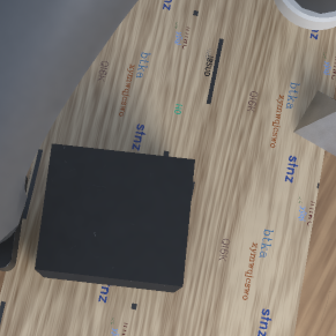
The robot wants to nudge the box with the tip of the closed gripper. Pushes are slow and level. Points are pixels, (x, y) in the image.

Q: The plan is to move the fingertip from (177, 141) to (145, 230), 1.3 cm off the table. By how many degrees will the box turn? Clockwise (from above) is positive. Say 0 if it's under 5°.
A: 34
